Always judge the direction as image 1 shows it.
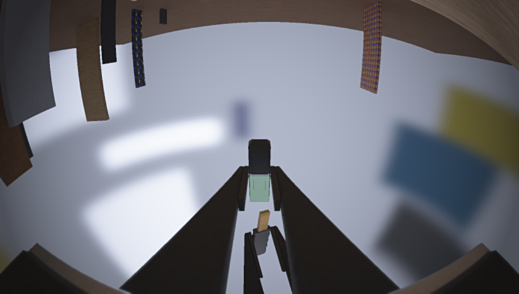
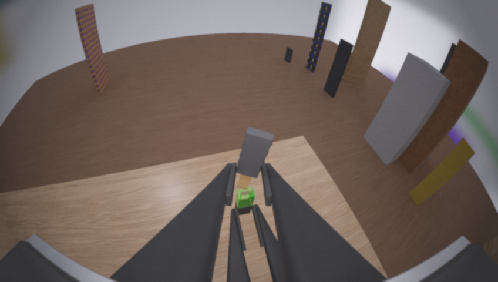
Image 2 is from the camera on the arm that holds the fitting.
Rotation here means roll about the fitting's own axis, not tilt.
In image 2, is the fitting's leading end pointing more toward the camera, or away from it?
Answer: Away

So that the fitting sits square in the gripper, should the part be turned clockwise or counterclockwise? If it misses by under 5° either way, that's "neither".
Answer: Clockwise

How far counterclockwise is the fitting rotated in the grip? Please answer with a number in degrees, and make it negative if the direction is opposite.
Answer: 12
